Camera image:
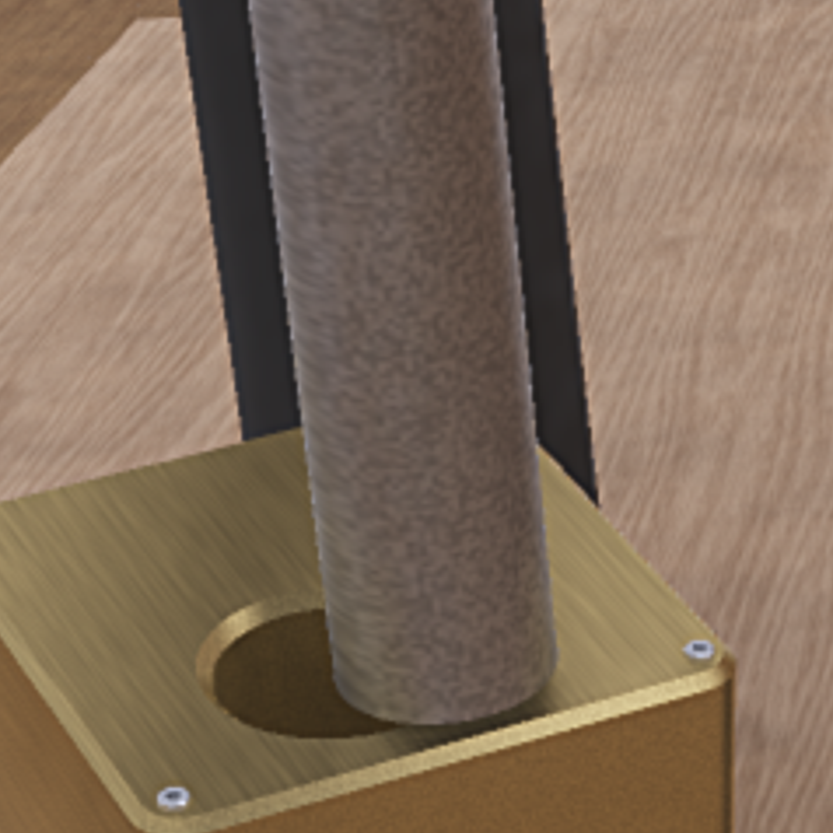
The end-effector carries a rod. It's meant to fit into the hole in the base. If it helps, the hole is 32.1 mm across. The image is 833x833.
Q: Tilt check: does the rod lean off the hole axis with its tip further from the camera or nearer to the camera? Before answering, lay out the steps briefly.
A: If it were straight, the rod would be seen about 56° from end-on
It's seen about 60° from end-on
Its rear end leans 60 - 56 = 4° further from the camera, so its tip points nearer to the camera
=> Nearer

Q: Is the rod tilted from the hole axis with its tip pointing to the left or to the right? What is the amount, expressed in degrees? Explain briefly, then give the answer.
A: Tip at [446, 665]
50 mm back along its center line: [408, 325]
If it were straight, that would be at [437, 334]
The difference has a component of 28.9 px to the left
At about 7.99 px/mm, that's 28.9 / 7.99 = 3.6 mm
Its rear end leans asin(3.6 / 50) = 4° that way, so its tip points to the right
=> 4 deg right

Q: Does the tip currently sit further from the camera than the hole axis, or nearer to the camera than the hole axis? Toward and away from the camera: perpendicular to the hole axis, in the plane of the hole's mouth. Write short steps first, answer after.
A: Tip at [446, 665], hole at [333, 661]
Gap along the axis ≈ 1.5 mm
Pushed straight in, it lands at [446, 675]
Its miss has a component of 18.1 px nearer to the camera
Scale that way ≈ 4.22 px/mm
Offset = 18.1 / 4.22 = 4.3 mm
=> Nearer
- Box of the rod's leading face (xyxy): [334, 609, 557, 724]
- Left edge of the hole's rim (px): [211, 666]
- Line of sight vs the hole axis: 56 deg
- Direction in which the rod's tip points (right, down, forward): [0.05, 0.87, 0.48]
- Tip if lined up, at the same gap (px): [333, 651]
